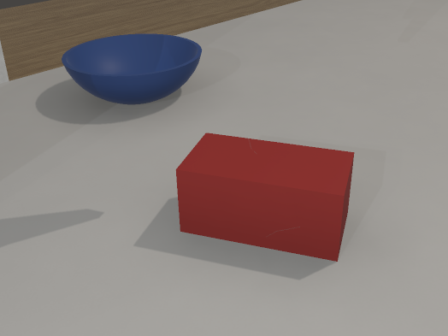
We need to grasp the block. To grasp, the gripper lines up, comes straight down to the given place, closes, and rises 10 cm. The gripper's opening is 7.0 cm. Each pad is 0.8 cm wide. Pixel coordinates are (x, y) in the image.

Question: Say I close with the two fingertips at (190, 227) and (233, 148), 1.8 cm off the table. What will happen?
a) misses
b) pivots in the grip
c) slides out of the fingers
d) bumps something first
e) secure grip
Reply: e
